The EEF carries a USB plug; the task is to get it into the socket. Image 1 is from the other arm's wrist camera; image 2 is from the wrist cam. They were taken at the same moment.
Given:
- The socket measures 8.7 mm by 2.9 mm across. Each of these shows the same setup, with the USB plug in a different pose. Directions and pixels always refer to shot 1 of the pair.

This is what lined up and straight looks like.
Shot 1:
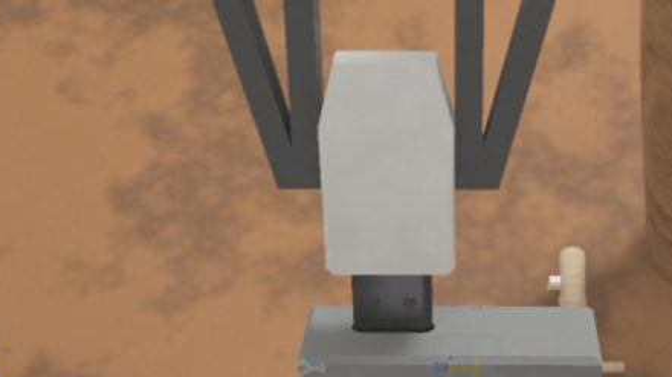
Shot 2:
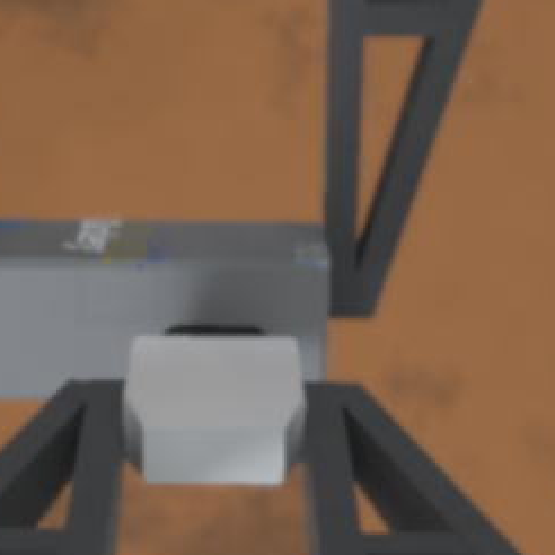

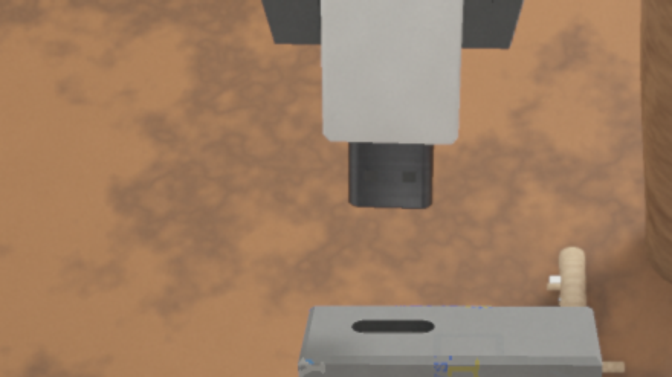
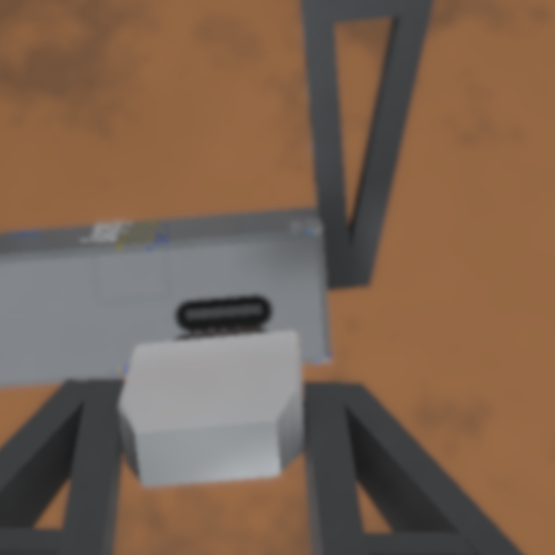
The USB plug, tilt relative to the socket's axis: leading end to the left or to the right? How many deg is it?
left, 2°
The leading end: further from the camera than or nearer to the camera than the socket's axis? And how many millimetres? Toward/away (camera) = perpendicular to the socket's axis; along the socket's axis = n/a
0 mm

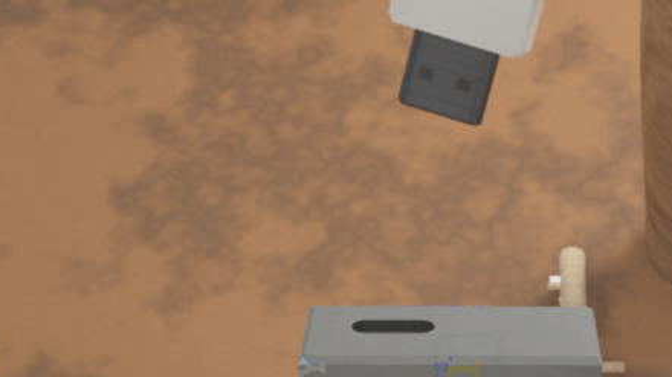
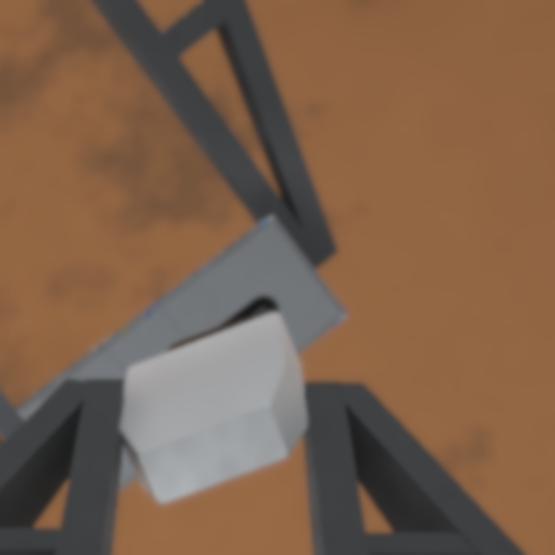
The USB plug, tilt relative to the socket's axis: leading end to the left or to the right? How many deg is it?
left, 15°
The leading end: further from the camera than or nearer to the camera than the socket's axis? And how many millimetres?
nearer, 2 mm

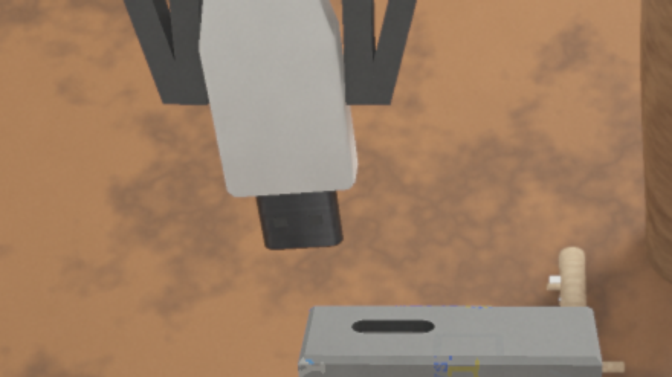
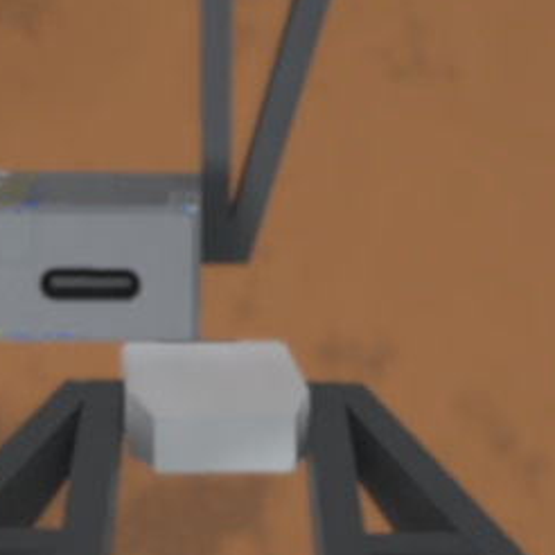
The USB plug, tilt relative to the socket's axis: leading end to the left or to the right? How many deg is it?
right, 5°
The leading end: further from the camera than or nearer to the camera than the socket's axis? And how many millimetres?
further, 5 mm

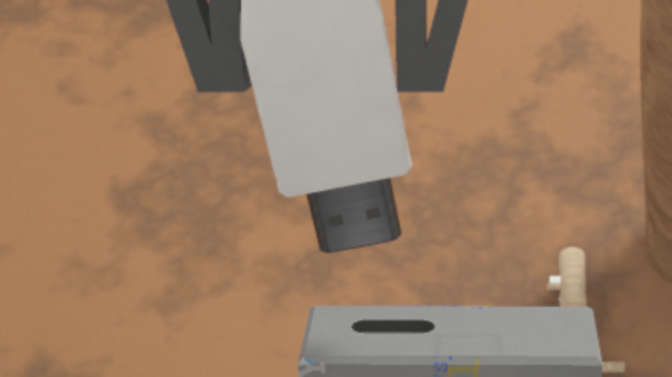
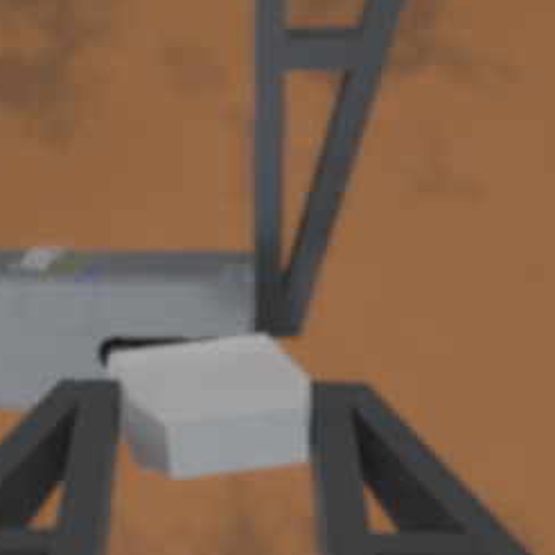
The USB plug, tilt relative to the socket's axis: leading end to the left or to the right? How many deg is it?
right, 9°
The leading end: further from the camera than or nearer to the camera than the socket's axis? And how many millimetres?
nearer, 2 mm

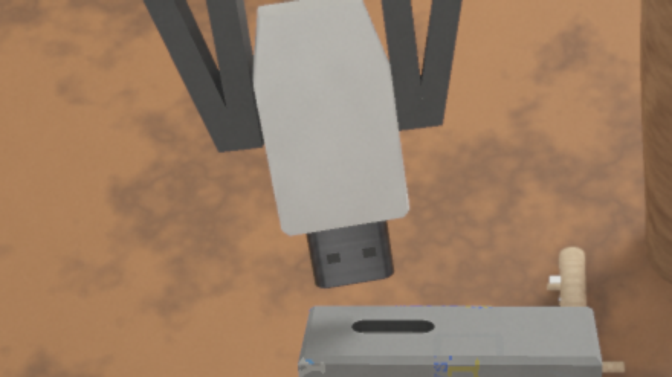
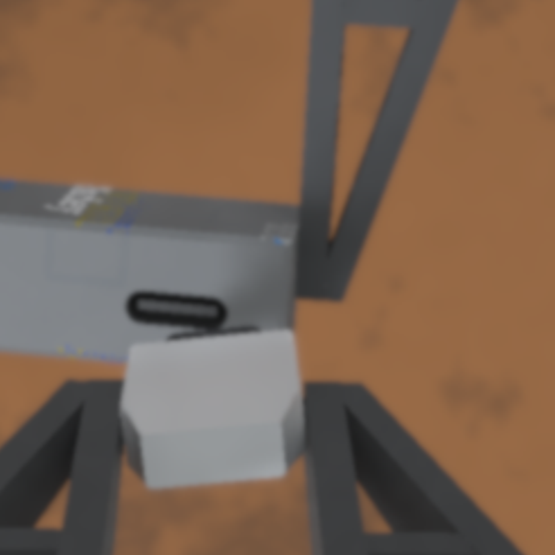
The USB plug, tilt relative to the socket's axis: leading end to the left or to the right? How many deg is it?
right, 6°
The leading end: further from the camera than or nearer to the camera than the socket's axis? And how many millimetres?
further, 1 mm
